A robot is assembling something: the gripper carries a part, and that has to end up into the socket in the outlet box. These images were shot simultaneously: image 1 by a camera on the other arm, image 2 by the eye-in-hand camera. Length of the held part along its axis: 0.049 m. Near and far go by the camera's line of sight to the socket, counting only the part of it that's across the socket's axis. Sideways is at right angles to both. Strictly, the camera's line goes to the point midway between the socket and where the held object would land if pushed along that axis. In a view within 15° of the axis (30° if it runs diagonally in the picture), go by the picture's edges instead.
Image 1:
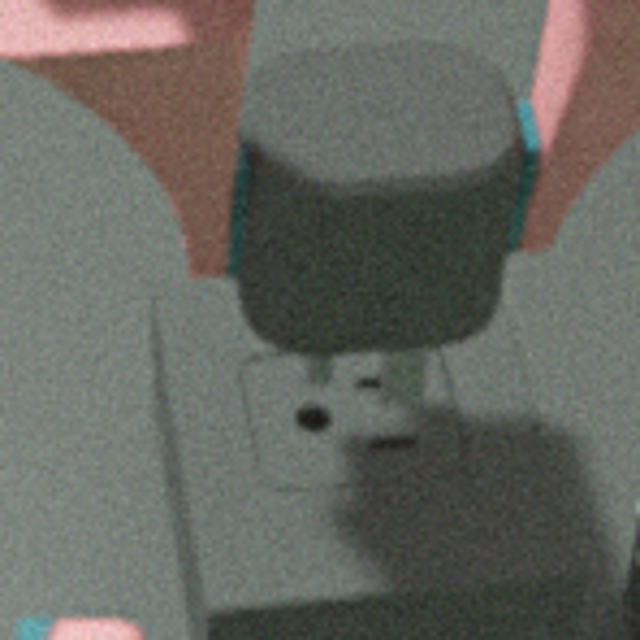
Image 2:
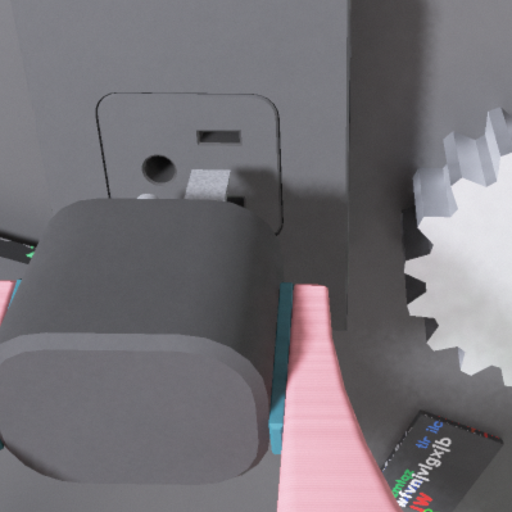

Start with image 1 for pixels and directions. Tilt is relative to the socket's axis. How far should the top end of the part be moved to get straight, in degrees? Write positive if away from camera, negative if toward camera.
+5°

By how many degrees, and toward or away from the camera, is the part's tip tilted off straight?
5 degrees, away from the camera.

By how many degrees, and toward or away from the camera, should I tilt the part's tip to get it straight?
5 degrees, toward the camera.

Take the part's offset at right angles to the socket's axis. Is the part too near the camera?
Yes

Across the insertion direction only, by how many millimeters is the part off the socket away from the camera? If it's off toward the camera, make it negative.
-1 mm
